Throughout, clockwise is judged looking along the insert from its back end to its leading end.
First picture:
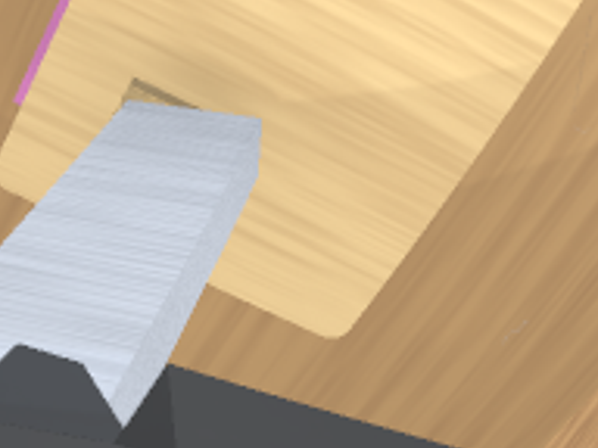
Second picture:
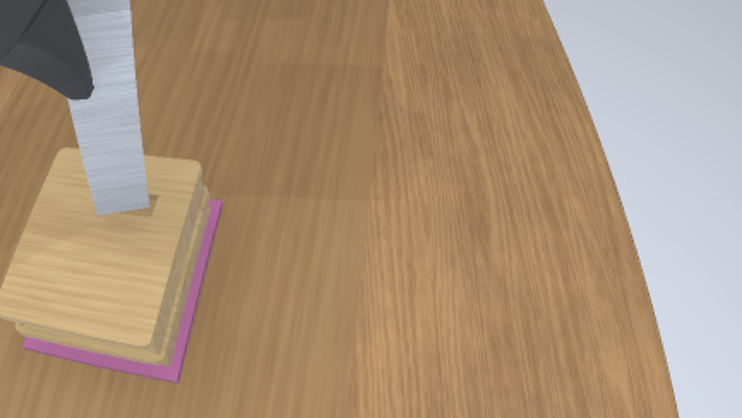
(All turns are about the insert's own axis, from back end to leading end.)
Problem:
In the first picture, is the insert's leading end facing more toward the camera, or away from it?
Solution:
Away
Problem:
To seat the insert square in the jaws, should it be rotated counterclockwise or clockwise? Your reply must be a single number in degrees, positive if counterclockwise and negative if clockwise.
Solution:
-24
